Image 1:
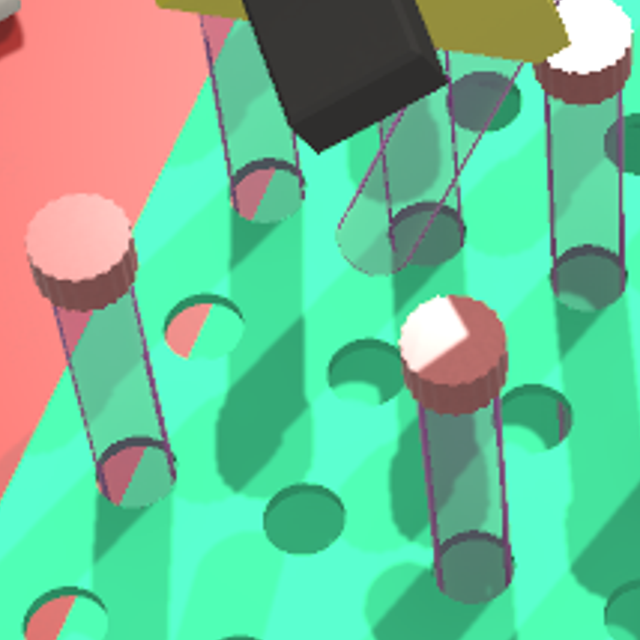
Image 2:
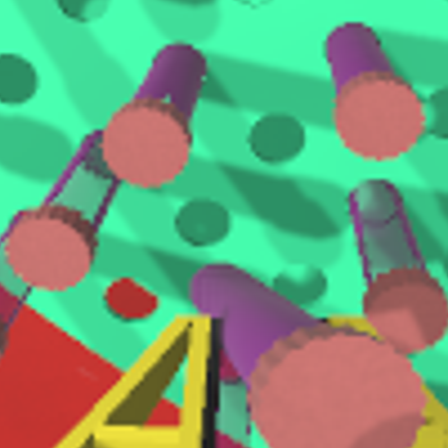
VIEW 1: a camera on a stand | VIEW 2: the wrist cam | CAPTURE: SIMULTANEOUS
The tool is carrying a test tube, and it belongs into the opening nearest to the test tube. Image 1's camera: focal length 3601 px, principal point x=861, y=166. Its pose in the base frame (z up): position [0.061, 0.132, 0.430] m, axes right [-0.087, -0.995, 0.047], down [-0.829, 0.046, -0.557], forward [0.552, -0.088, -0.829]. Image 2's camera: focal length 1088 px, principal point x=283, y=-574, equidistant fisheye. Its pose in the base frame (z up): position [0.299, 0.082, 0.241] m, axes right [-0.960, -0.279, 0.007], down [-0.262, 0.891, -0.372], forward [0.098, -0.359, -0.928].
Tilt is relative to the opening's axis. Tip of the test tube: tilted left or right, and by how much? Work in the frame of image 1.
Left by 19.1°

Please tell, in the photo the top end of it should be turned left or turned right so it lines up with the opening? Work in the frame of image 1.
left

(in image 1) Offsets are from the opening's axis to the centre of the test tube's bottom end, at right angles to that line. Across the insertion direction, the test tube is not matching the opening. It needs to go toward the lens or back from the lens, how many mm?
Back from the lens, 4.3 mm.

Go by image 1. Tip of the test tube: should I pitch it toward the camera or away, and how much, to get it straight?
Toward, 4.3°

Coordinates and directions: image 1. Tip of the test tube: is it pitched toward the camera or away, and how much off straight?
Away, 4.3°

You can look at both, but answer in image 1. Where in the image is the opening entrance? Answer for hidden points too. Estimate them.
x=367, y=372

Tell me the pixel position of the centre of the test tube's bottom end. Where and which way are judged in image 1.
x=372, y=244

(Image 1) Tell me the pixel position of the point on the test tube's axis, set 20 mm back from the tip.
x=422, y=156

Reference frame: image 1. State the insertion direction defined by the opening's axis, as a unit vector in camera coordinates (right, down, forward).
[-0.05, 0.56, 0.83]

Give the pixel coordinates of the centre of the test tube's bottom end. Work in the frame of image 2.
x=220, y=289

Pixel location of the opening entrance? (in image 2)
x=203, y=223

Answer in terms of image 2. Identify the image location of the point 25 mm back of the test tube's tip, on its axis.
x=237, y=307

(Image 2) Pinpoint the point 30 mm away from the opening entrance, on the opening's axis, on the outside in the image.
x=191, y=285

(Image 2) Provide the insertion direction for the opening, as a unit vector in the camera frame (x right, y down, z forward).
[-0.01, 0.37, 0.93]

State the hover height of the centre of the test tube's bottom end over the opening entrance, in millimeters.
35.5

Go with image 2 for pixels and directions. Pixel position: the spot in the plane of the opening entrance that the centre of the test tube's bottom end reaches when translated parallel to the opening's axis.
x=230, y=215

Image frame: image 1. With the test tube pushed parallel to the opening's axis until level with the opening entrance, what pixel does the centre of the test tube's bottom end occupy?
x=391, y=399

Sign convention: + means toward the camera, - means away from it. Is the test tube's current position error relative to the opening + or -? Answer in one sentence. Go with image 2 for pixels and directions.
The error is +.

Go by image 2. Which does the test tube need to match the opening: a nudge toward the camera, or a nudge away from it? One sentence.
It needs a nudge away from the camera.
